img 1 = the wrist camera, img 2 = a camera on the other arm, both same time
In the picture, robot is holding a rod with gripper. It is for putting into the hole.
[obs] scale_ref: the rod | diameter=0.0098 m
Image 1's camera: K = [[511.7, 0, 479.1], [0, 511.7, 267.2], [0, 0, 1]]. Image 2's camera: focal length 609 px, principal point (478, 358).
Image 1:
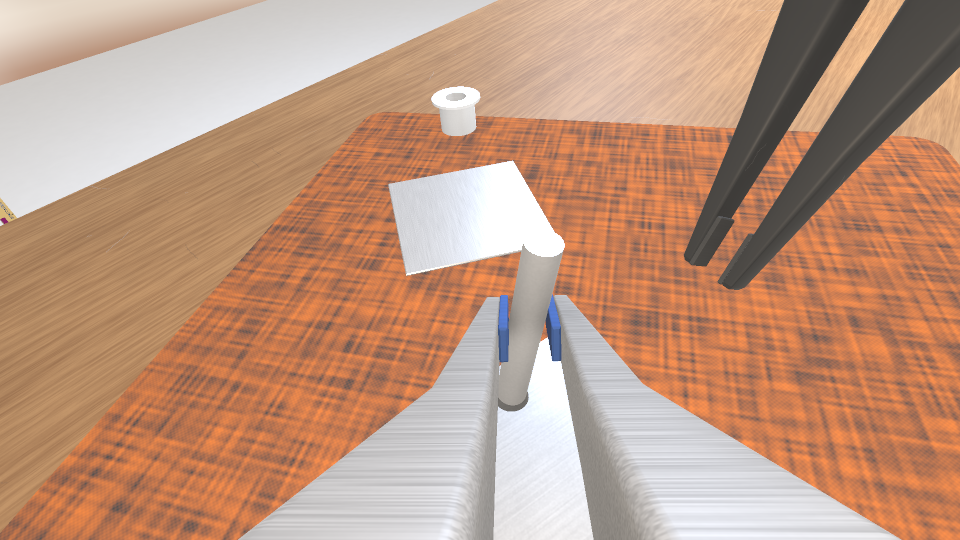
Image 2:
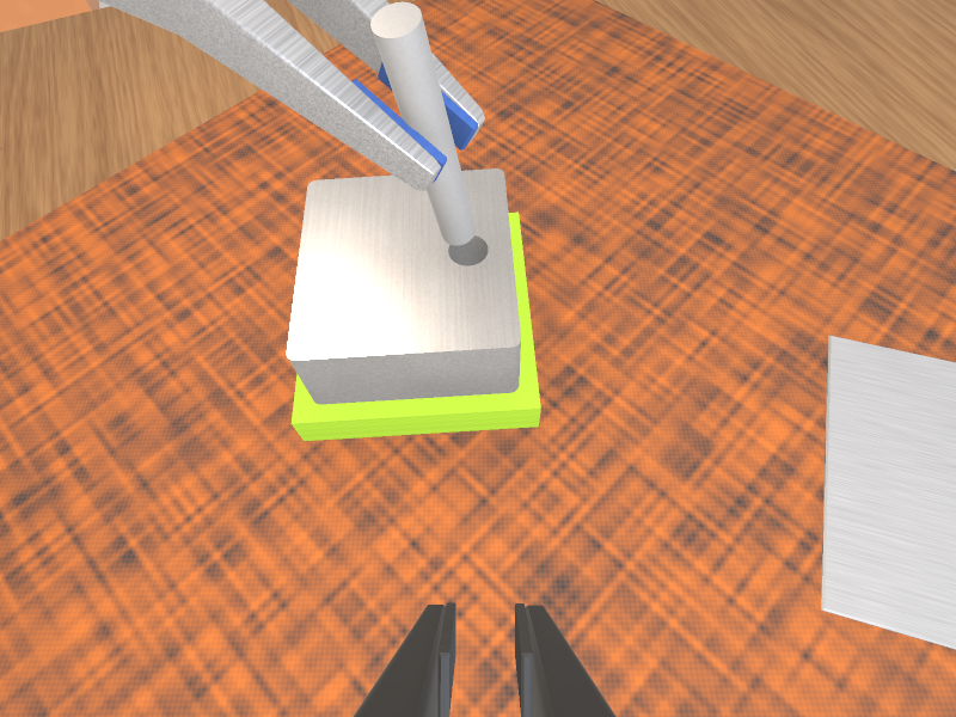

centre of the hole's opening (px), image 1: (511, 396)
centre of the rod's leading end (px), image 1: (511, 391)
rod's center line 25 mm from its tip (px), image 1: (521, 345)
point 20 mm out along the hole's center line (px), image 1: (509, 359)
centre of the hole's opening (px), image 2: (468, 250)
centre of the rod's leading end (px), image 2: (458, 231)
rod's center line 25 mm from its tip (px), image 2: (440, 170)
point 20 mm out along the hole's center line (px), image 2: (464, 199)
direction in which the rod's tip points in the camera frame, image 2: [0.15, 0.41, 0.90]
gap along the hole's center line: 6.6 mm
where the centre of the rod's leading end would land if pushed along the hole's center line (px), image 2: (460, 246)
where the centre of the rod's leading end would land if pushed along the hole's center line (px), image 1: (512, 403)
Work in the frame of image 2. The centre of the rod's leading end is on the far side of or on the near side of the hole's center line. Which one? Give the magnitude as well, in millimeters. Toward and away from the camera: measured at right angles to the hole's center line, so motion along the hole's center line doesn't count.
far side, 1.5 mm
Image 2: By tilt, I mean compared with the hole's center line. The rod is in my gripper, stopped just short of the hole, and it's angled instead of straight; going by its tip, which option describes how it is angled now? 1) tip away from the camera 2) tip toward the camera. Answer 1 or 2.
1
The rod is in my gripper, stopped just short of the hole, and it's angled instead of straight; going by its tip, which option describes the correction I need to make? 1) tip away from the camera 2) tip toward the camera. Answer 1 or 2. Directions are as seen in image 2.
2
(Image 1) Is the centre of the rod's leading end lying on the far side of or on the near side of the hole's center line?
near side
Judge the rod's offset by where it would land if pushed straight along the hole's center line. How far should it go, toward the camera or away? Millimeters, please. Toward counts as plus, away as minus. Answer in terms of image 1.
-2.7 mm
